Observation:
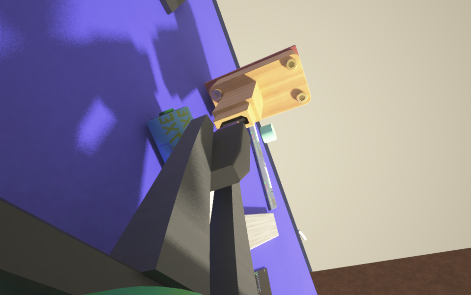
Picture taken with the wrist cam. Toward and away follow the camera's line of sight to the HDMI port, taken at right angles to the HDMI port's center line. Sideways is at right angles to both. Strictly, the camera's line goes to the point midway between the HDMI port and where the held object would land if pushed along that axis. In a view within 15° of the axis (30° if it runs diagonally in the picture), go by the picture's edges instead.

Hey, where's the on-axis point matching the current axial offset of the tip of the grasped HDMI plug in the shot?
(230, 131)
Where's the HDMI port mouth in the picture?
(233, 123)
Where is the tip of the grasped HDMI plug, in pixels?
(229, 129)
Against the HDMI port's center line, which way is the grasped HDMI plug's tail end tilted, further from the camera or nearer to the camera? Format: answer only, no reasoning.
nearer
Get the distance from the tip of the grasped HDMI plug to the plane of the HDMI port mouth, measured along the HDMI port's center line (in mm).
10.0 mm
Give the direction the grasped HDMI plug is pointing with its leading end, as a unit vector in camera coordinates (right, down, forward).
[0.06, -0.42, 0.90]
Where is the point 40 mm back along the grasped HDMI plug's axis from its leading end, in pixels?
(217, 178)
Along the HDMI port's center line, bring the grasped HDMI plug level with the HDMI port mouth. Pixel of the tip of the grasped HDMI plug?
(232, 121)
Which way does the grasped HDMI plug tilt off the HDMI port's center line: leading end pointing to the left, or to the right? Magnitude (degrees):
left, 3.3°
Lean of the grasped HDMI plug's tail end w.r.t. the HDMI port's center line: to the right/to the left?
right
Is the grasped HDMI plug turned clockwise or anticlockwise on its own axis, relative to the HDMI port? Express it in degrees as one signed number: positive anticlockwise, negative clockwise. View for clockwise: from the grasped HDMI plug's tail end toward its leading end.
0.0
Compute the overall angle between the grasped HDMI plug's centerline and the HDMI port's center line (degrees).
4.4°
